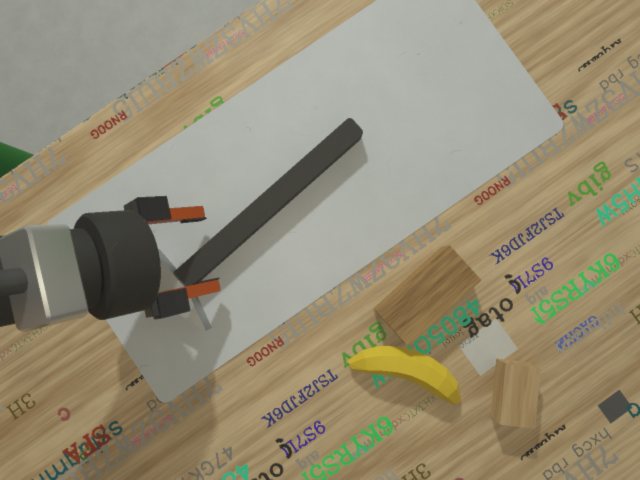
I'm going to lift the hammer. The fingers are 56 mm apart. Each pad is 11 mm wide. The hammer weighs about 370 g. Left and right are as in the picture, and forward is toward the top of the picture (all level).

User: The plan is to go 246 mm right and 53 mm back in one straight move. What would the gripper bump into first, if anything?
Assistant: The hammer
